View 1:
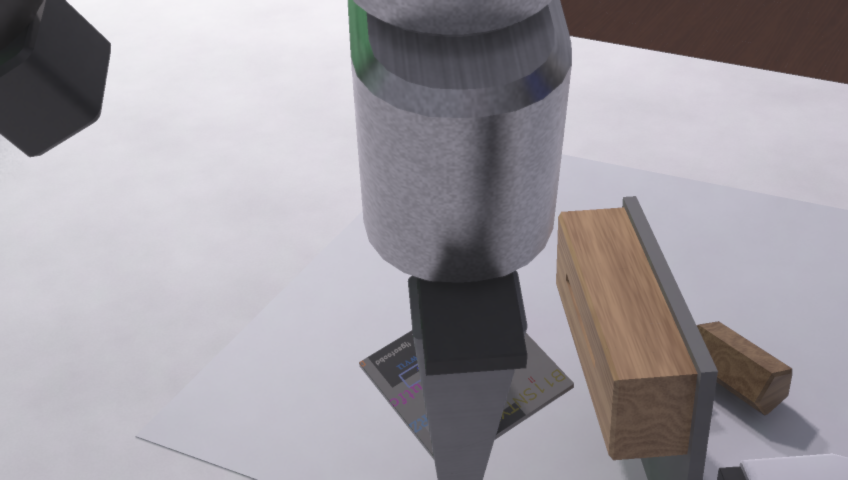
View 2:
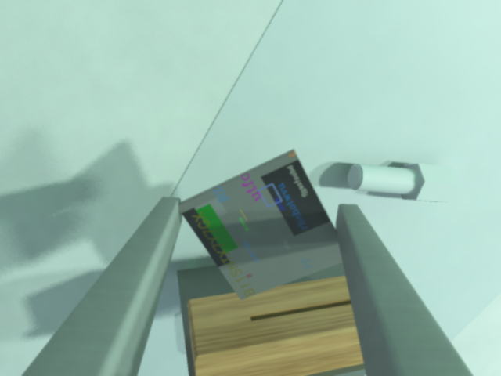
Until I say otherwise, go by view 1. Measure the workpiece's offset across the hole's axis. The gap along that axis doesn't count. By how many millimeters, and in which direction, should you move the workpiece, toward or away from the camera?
6 mm away from the camera

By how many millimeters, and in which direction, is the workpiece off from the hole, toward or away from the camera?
6 mm toward the camera

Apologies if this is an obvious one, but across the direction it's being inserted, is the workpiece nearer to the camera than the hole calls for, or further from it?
nearer

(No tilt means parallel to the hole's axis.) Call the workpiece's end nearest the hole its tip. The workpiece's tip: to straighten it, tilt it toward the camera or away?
Toward, by 15°.

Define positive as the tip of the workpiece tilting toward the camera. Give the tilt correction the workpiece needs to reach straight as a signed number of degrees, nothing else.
15

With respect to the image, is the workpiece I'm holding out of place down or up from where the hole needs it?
down

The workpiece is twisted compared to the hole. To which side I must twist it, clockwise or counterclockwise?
Counterclockwise

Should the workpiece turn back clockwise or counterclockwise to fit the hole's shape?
counterclockwise

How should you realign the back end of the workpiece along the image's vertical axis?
Tilt it up
